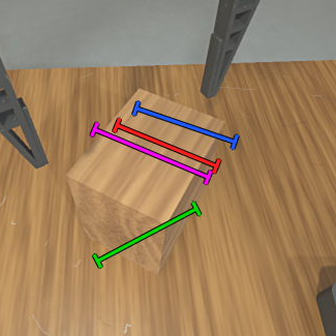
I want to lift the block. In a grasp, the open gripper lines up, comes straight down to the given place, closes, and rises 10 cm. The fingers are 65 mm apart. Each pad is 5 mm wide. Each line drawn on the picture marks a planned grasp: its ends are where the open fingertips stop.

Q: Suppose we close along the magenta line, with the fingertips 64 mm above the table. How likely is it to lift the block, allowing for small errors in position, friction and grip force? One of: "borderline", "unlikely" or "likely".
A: likely
